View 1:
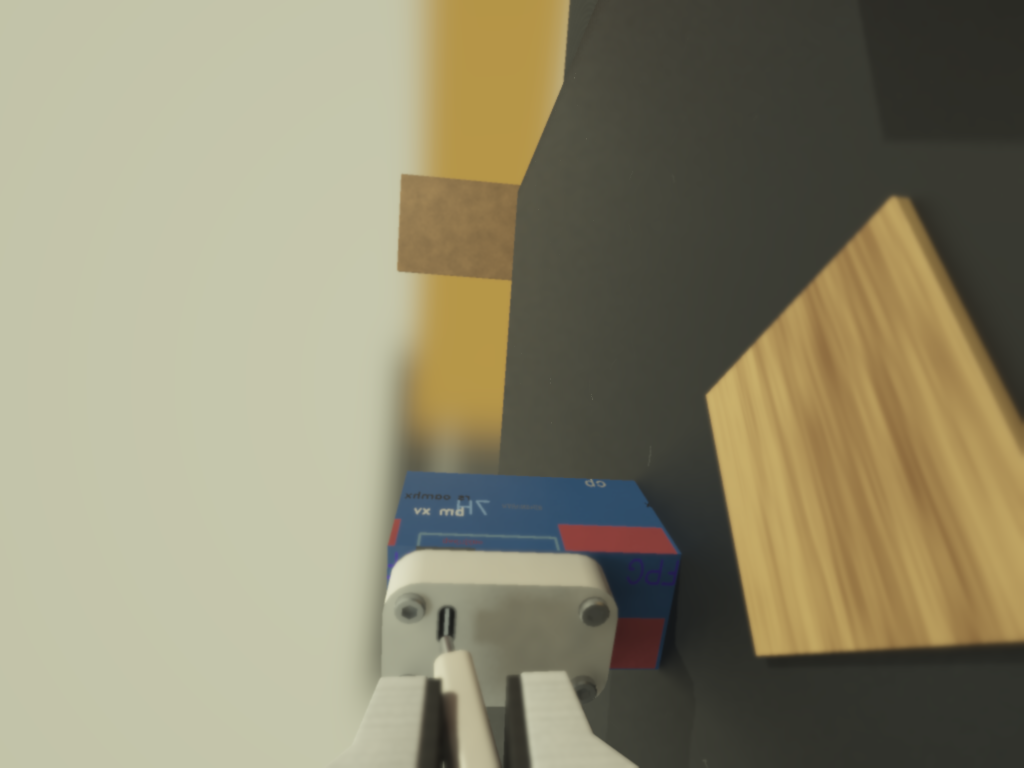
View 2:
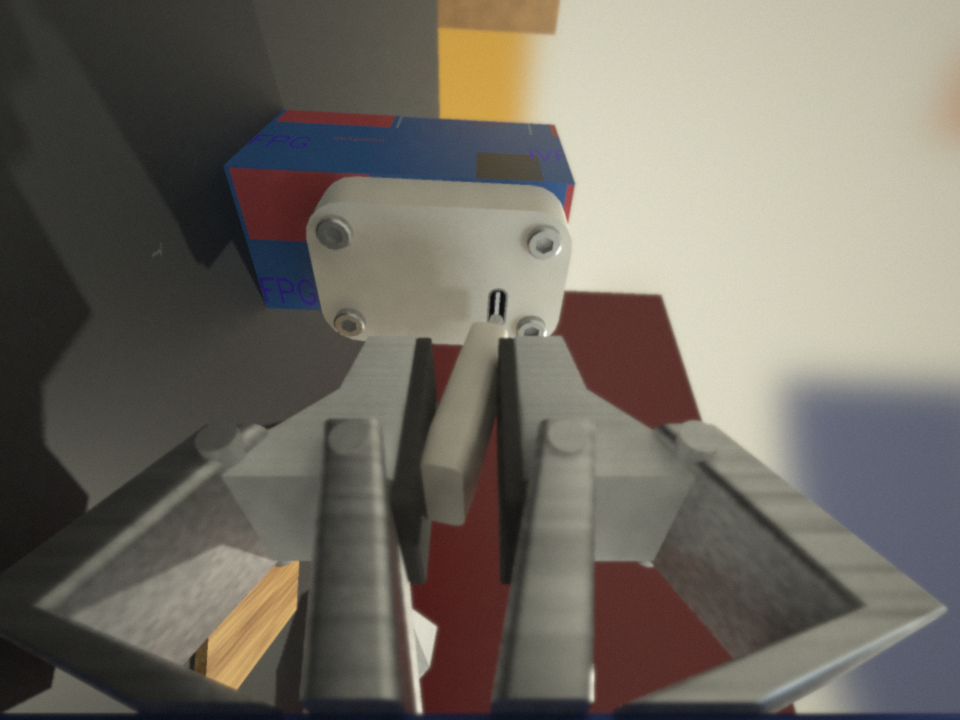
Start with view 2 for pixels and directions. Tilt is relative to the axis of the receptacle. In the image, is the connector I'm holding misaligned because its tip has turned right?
Yes
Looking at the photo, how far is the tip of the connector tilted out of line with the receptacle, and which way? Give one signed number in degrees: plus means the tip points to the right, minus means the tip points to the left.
12.2°
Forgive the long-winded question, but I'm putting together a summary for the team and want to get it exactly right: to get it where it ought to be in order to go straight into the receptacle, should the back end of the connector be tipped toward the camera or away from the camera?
Away
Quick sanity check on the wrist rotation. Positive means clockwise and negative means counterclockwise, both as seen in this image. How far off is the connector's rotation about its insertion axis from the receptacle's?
-2.9°
